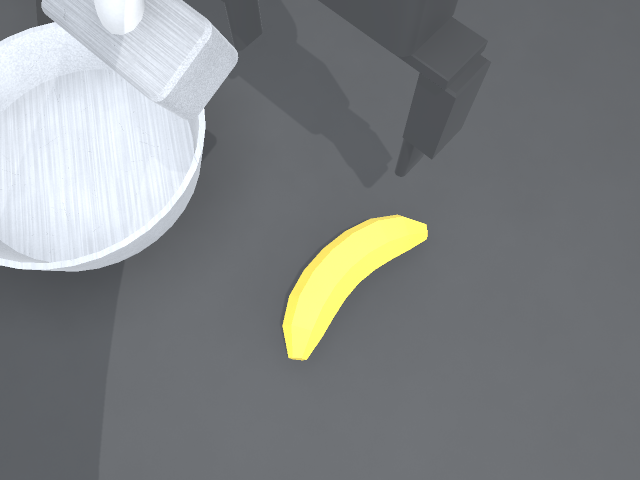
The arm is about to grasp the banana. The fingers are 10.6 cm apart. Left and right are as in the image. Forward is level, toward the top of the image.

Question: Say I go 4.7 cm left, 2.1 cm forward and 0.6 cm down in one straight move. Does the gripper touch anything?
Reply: No
